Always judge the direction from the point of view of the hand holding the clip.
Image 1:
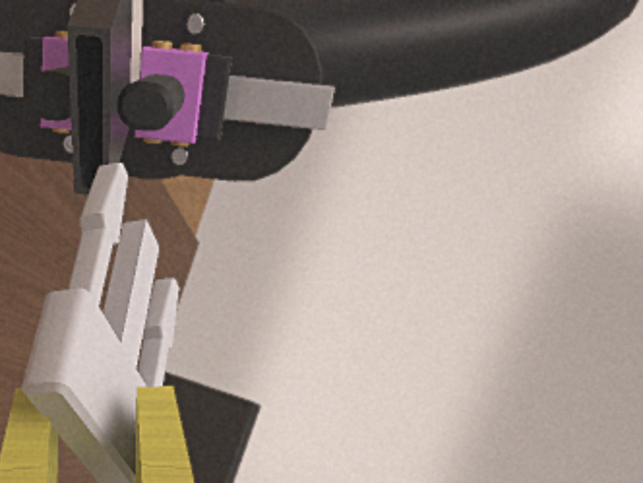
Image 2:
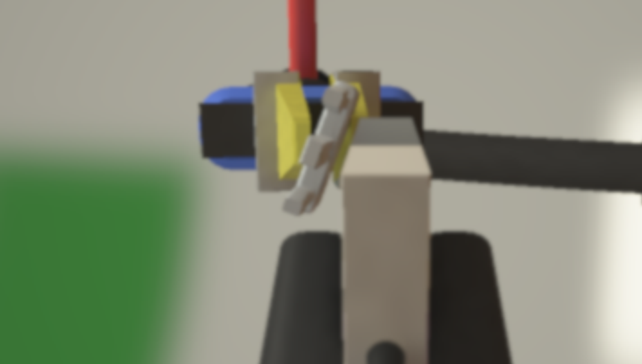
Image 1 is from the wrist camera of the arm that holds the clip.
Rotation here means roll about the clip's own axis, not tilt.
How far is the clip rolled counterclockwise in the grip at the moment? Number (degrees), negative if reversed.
22

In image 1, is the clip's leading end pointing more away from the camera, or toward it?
Away

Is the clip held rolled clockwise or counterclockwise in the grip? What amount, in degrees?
22° counterclockwise
